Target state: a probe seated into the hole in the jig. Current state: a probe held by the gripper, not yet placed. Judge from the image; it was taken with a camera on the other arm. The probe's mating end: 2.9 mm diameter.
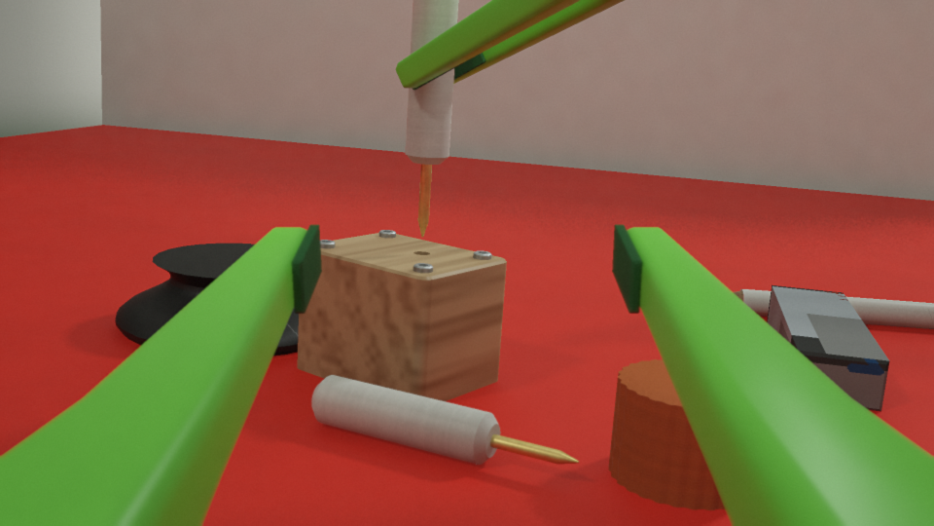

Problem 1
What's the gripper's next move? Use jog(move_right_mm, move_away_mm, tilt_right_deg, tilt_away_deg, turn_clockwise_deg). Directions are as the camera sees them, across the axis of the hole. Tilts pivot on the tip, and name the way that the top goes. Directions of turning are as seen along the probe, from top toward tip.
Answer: jog(0.0, 0.1, 0, 0, 0)

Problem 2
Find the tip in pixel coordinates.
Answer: (422, 236)

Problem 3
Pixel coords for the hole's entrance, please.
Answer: (421, 253)

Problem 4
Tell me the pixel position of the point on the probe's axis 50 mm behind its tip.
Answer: (433, 42)

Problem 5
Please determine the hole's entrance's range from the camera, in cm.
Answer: 26.8 cm

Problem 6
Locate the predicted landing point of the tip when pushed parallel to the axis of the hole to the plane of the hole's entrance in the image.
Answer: (421, 253)

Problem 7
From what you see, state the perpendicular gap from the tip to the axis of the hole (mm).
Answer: 0.1 mm
